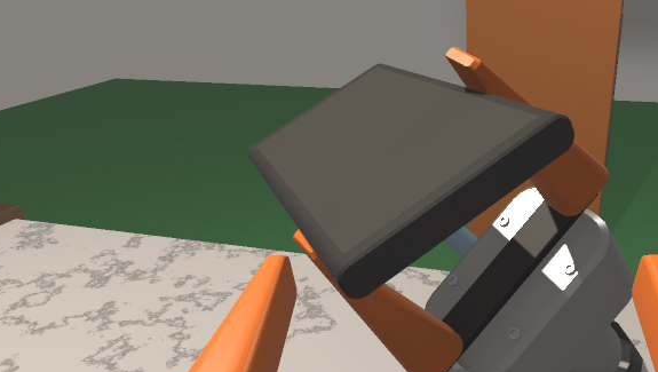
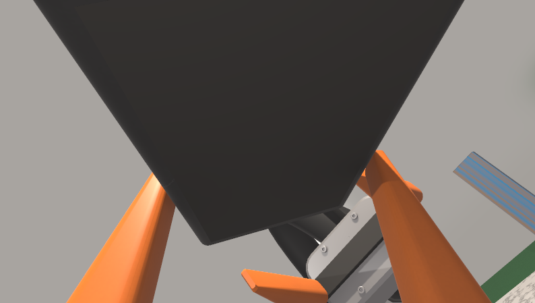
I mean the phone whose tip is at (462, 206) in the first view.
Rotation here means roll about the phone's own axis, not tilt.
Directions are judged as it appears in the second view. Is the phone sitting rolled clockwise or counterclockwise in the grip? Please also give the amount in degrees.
counterclockwise, 16 degrees

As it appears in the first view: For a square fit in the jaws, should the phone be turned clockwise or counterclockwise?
counterclockwise

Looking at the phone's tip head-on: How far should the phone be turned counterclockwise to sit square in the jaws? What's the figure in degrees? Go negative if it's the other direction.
+16

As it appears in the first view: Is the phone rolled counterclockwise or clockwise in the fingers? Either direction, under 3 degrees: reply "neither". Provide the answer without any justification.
clockwise
